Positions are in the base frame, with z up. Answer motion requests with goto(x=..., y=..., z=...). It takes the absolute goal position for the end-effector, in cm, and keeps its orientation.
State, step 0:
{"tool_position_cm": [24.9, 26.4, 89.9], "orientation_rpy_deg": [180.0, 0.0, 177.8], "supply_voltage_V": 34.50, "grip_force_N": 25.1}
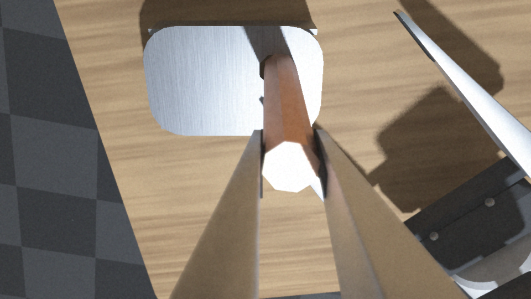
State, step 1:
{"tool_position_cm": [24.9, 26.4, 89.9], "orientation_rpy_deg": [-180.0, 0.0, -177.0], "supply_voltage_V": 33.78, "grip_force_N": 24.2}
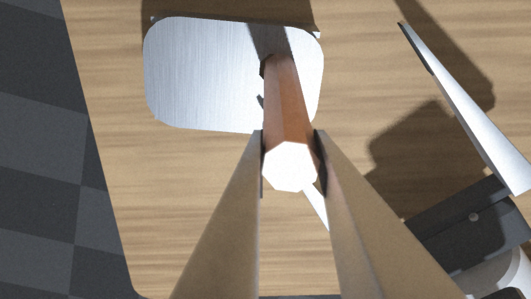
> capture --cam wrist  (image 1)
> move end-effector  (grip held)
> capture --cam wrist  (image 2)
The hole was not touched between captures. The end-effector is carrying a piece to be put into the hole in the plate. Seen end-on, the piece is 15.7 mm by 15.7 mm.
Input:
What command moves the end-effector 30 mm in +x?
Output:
goto(x=27.9, y=26.4, z=89.9)
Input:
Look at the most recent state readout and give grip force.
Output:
24.2 N
